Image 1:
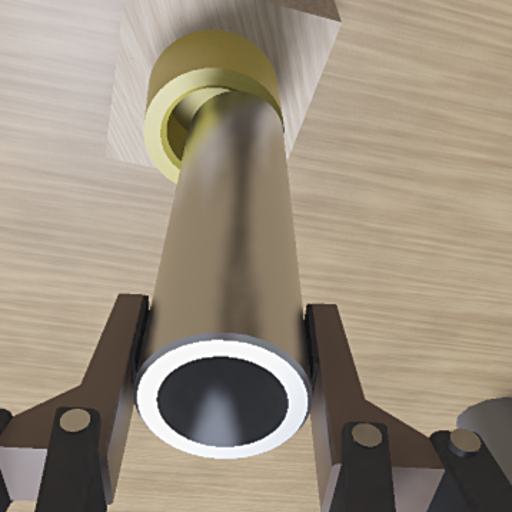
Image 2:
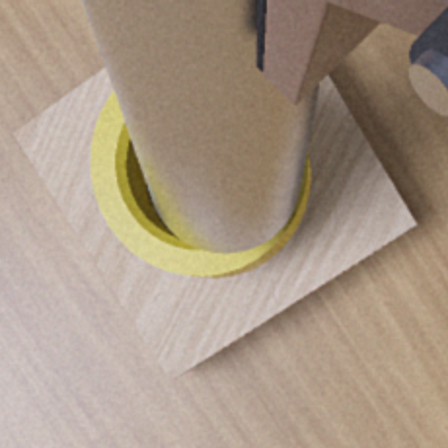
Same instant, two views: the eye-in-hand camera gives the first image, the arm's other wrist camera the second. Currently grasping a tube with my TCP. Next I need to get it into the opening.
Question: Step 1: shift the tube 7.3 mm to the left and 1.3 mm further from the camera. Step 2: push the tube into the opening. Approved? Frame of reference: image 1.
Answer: No. Swing the tube's rear end 3 degrees to the right and 11 degrees further from the camera, pivoting on its tip. Then make that move, and push it straight in.
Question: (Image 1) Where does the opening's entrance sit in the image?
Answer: [214, 136]
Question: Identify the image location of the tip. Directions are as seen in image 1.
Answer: [235, 140]
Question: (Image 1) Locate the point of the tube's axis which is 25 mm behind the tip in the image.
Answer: [234, 172]
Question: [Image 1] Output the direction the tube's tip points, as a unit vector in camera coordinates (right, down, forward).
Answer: [0.03, -0.64, 0.77]
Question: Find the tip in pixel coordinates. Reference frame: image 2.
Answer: [225, 178]
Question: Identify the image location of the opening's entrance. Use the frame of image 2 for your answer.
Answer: [198, 163]
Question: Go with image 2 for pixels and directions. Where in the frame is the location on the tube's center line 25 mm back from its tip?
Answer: [222, 137]
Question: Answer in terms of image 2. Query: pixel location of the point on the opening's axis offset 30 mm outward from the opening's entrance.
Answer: [176, 141]
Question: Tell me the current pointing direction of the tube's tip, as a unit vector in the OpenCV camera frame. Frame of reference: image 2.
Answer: [0.00, 0.00, 1.00]
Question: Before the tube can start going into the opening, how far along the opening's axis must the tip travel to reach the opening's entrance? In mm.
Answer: 4.9 mm
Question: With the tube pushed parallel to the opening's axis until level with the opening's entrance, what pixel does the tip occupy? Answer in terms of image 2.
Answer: [227, 181]
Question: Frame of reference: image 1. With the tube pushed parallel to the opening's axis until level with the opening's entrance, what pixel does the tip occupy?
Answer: [235, 131]
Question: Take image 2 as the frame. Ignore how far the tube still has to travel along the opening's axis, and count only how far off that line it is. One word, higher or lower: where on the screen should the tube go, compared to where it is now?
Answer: higher
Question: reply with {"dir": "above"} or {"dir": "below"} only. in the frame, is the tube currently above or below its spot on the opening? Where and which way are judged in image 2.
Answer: {"dir": "below"}
